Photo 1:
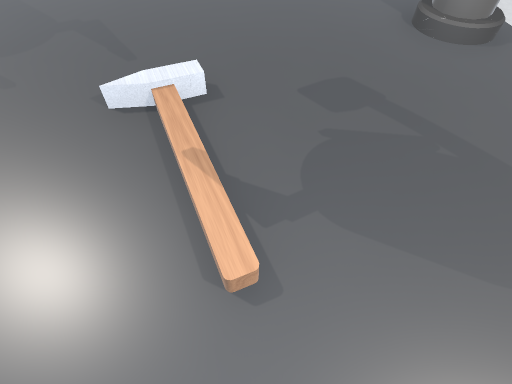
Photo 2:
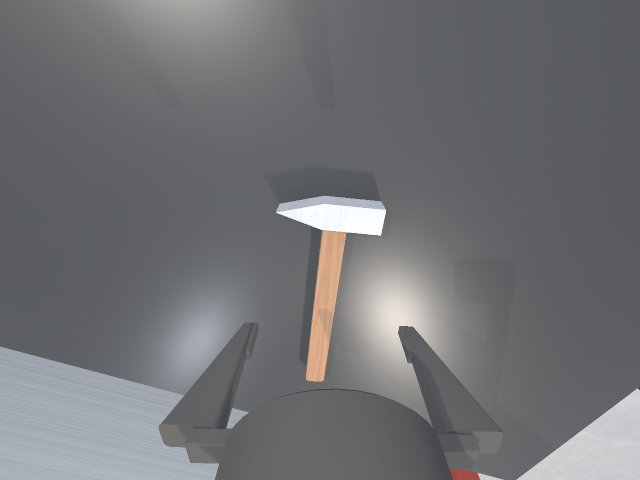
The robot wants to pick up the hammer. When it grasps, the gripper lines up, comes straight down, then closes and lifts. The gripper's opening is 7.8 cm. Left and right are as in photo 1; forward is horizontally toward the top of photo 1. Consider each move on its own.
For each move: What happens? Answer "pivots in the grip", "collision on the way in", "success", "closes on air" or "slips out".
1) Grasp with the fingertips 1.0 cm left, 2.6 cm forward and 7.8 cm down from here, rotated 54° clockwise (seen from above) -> success
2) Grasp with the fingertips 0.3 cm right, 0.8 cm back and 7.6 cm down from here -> closes on air
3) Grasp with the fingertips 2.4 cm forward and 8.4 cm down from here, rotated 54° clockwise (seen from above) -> success
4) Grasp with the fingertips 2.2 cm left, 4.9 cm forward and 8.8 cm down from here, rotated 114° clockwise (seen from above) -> success
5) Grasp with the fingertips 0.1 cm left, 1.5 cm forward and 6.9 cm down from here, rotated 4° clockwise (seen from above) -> closes on air
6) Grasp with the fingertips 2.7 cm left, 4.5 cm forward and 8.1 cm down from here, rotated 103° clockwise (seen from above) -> success
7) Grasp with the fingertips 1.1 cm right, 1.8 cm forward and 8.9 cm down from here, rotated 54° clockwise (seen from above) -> collision on the way in
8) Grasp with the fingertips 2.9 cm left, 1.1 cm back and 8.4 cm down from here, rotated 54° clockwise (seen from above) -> collision on the way in
